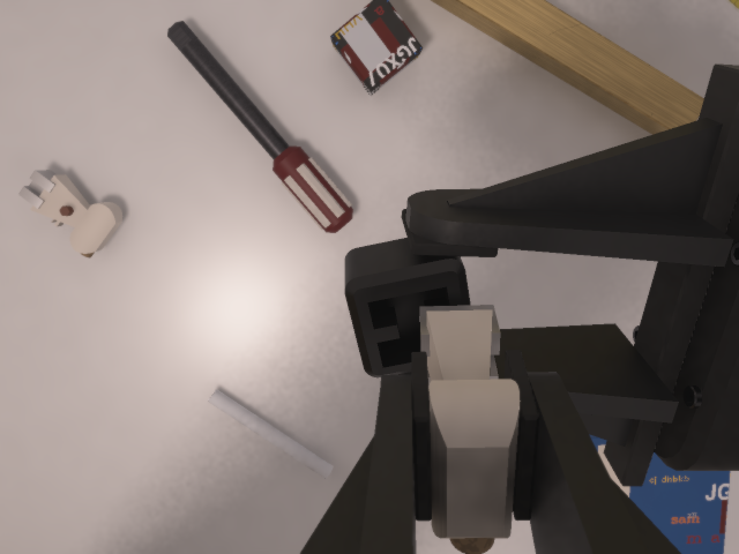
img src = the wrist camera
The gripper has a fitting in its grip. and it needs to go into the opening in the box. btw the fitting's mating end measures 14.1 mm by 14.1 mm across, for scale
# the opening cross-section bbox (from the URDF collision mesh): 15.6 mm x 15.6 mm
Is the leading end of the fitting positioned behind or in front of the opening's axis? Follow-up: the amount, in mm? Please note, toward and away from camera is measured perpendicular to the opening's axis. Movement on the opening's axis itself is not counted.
Behind, 3 mm

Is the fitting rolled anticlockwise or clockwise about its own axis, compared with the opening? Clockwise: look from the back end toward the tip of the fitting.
Clockwise

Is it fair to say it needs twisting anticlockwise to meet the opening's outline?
Yes

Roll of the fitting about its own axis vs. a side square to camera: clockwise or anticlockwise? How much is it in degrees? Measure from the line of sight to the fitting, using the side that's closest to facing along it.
Clockwise, 7 degrees

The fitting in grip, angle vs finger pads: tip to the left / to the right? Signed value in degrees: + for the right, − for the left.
0

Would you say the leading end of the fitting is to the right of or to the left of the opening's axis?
Right

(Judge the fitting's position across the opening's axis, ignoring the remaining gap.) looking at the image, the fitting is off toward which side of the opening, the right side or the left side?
the right side

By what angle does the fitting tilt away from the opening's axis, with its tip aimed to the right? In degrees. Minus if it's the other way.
5

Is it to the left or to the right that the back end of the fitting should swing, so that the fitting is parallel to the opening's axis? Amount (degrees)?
Right, 5 degrees

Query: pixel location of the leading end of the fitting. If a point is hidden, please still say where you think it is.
(456, 334)

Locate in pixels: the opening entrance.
(413, 328)

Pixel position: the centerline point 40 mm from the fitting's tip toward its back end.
(475, 486)

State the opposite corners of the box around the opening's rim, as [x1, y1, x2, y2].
[369, 288, 456, 366]

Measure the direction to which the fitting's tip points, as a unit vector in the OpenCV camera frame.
[0.04, -0.47, 0.88]

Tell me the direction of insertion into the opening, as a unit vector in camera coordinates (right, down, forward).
[-0.05, -0.45, 0.89]

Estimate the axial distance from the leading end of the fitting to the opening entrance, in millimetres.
2 mm

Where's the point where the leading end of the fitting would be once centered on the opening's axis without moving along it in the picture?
(414, 333)

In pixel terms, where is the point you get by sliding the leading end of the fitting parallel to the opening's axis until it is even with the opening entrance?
(454, 330)

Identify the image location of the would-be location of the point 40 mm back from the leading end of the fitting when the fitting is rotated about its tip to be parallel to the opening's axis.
(501, 481)
